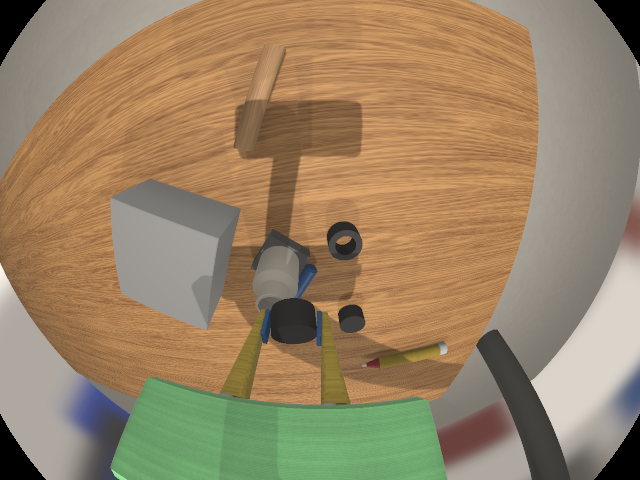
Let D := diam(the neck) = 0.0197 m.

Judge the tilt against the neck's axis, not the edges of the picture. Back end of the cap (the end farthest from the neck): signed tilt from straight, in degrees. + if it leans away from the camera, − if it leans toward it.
13°
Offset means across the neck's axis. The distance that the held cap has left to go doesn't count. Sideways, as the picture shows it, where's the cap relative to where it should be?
Too far right
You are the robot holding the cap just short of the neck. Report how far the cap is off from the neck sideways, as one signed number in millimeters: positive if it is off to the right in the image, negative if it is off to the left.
+12.1 mm
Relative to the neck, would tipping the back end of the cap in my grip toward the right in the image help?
No
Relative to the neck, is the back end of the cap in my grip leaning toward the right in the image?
Yes
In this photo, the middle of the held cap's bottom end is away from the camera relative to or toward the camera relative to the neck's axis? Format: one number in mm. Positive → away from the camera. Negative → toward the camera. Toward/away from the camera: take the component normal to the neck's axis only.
-5.1
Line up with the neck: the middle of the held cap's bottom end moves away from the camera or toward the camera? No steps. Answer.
Away
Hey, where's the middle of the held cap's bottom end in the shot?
(293, 309)
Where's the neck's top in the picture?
(271, 307)
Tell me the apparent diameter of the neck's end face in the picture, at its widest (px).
34
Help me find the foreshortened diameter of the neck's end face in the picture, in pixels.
23
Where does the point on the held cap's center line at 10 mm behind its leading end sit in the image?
(293, 325)
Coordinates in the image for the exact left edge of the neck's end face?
(255, 304)
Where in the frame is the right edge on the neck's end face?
(288, 309)
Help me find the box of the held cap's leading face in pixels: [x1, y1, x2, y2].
[271, 297, 314, 320]
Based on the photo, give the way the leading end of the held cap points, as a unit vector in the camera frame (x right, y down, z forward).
[-0.11, -0.66, 0.75]
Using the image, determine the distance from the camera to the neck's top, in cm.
13.4 cm
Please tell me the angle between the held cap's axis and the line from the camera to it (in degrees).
59
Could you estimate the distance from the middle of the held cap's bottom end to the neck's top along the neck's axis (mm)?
5.0
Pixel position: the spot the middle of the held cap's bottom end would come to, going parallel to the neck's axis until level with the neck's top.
(293, 303)
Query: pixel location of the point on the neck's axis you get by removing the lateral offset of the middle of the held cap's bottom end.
(270, 313)
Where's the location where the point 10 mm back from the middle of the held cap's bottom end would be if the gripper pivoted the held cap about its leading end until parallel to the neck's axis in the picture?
(292, 323)
